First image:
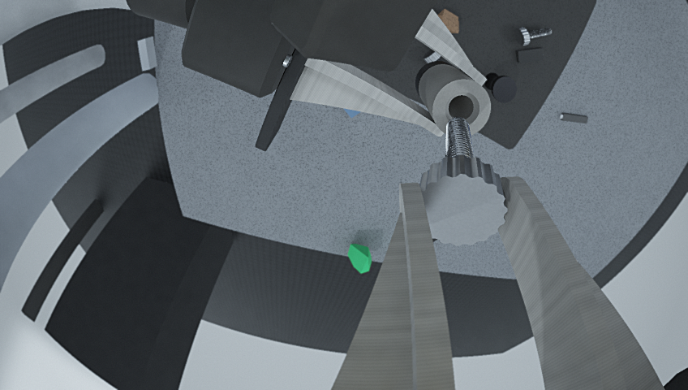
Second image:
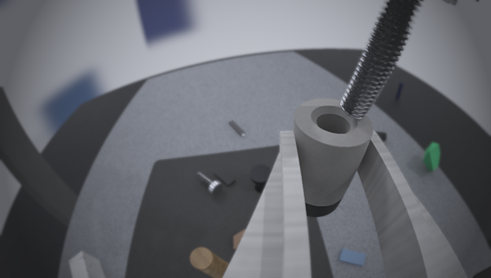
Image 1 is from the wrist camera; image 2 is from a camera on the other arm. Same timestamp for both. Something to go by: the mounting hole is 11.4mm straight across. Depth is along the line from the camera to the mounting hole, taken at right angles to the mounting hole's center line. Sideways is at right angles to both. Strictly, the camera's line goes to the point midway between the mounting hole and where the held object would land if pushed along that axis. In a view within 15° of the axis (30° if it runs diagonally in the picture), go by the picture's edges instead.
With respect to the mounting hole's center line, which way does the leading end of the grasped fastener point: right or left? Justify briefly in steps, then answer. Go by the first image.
Leading end at (457, 127)
50 mm back along its center line: (460, 208)
If it were straight, that would be at (509, 210)
The difference has a component of 44.5 px left
At about 3.29 px/mm, that's 44.5 / 3.29 = 13.5 mm
Its tail end leans asin(13.5 / 50) = 16° that way, so its leading end points right
=> Right
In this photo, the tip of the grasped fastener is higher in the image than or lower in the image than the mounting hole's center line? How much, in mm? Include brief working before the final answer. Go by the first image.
Leading end at (457, 127), mounting hole at (462, 109)
Gap along the axis ≈ 2.1 mm
Pushed straight in, it lands at (456, 125)
Its miss has a component of 16.1 px down in the image
Scale that way ≈ 2.24 px/mm
Offset = 16.1 / 2.24 = 7.2 mm
=> Lower, 7.2 mm
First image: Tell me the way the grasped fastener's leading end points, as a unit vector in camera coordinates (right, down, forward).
[0.33, -0.63, 0.70]
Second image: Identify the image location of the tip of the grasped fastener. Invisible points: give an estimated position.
(352, 108)
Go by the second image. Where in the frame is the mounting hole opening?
(334, 118)
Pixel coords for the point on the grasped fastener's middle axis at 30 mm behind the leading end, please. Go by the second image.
(394, 24)
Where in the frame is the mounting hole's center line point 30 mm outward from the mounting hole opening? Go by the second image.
(346, 18)
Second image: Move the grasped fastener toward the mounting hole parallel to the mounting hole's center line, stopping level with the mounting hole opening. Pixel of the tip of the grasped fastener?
(351, 114)
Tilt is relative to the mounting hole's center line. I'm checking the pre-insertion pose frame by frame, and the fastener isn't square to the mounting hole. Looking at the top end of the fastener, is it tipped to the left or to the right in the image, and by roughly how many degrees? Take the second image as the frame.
To the right, about 14°
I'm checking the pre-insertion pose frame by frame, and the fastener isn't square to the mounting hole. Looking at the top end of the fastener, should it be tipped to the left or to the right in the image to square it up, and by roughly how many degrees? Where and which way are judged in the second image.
To the left, about 14°
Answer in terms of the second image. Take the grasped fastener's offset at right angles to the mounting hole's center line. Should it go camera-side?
Yes.
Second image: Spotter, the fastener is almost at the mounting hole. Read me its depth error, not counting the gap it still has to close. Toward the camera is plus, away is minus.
-5.2 mm
